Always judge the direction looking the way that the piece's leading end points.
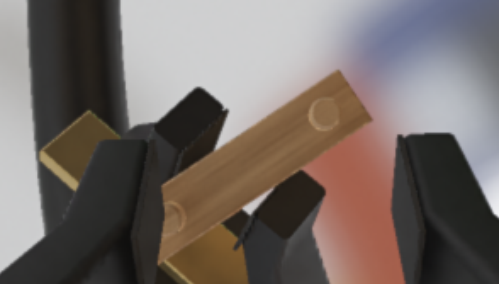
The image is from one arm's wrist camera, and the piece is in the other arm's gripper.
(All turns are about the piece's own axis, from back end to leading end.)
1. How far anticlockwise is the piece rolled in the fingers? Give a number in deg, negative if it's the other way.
17
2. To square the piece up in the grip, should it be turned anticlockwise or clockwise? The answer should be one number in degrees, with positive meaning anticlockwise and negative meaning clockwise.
-17
